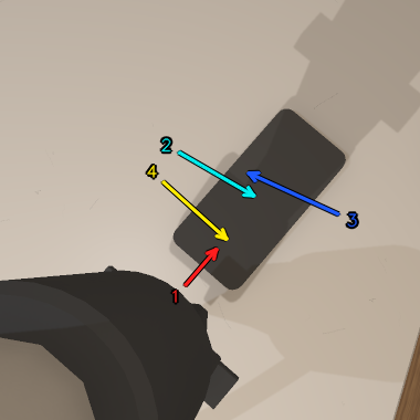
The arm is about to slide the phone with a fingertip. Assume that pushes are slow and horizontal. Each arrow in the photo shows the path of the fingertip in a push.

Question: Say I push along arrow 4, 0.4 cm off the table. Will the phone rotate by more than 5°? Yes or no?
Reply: Yes
